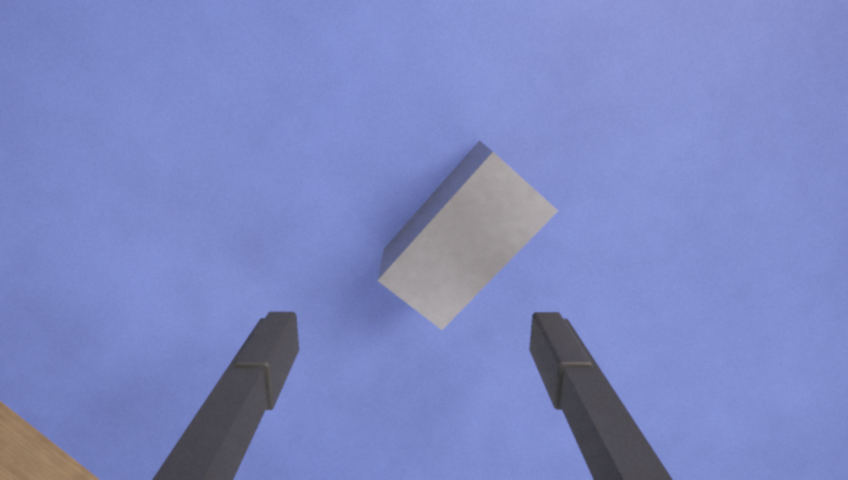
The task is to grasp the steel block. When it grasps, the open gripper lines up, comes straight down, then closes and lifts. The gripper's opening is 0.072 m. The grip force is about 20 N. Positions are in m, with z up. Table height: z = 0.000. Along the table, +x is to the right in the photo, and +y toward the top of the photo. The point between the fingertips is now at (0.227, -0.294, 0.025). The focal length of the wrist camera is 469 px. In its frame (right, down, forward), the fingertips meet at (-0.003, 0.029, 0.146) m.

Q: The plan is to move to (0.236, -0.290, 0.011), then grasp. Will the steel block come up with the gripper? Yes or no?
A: No

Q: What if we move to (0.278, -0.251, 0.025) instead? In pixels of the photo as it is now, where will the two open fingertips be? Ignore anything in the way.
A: (467, 196) and (719, 198)

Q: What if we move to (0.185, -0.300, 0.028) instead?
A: (158, 355) and (394, 355)
